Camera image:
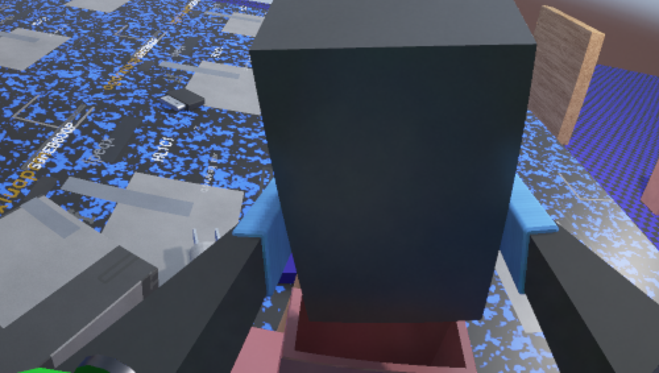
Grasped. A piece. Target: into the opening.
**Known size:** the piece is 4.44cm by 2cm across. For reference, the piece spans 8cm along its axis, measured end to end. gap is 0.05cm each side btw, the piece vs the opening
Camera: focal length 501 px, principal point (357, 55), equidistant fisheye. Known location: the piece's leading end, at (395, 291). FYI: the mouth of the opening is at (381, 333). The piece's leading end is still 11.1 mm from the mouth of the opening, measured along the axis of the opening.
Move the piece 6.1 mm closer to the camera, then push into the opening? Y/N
No. Swing the piece's rear end 10° right and 17° farther from the camera, pivoting on its leading end. Then make that move, and push it straight in.
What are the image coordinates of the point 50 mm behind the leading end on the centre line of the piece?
(394, 155)
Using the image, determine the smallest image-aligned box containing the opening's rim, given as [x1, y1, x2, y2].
[294, 295, 466, 368]
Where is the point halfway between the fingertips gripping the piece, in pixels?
(395, 204)
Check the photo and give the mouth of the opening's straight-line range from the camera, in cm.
14.2 cm
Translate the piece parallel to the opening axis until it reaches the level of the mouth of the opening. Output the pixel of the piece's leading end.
(385, 318)
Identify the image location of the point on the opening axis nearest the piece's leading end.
(391, 306)
